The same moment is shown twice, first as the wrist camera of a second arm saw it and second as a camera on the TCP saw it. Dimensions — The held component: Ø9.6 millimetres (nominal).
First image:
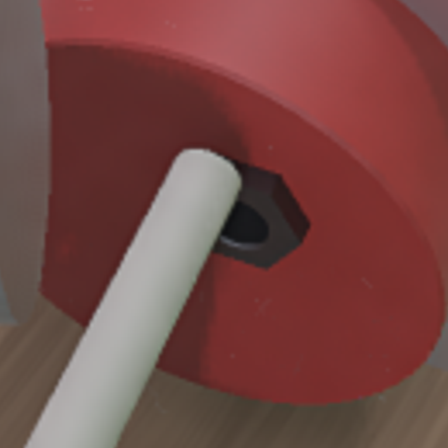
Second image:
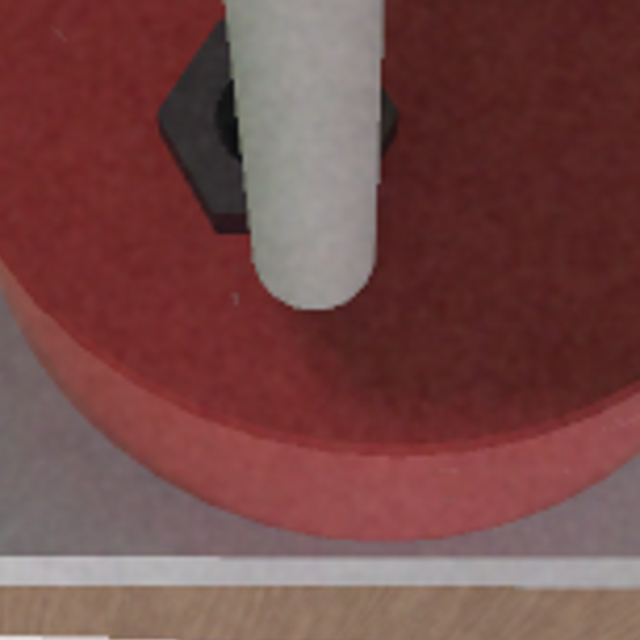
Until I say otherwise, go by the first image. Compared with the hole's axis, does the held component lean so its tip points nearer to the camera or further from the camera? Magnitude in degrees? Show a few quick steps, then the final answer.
If it were straight, the held component would be seen about 54° from end-on
It's seen about 55° from end-on
Its tail end leans 55 - 54 = 1° further from the camera, so its tip points nearer to the camera
Final answer: 1 deg nearer
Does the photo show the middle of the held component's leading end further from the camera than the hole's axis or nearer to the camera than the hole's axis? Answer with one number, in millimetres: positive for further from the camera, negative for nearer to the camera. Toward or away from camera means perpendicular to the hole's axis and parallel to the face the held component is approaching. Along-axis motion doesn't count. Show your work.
The first image: tip at (208,173), hole at (234,222)
The second image: tip at (313,249), hole at (277,112)
Let g be the gap along the axis, d the offset away from the first image's camera, and s the offset to the right in the first image
s ≈ -6.4 mm
In the first image it looks -4.2 mm out along the axis: 0.82 g + 0.57 d + 0.01 s = -4.2
In the second image it looks -10.5 mm out along the axis: 0.43 g + 0.86 d + 0.28 s = -10.5
Solving: g = 3.1 mm, d = -11.7 mm
Final answer: -11.7
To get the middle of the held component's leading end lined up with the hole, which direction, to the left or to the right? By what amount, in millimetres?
6.4 mm right
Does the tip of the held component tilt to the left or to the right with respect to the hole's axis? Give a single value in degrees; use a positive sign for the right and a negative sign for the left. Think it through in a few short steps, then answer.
Tip at (208,173)
30 mm back along its center line: (119,349)
If it were straight, that would be at (116,346)
The difference has a component of 4.5 px to the right
At about 8.0 px/mm, that's 4.5 / 8.0 = 0.6 mm
Its tail end leans asin(0.6 / 30) = 1° that way, so its tip points to the left
Final answer: -1
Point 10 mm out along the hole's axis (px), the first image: (208,275)
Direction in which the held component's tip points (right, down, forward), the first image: [0.35, -0.74, 0.58]
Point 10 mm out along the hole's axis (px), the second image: (275,56)
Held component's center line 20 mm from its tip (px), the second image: (309,137)
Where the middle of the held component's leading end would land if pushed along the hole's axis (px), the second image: (313,263)
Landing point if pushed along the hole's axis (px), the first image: (216,158)
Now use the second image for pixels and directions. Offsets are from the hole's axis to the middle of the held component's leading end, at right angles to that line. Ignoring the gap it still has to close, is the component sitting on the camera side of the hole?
Yes
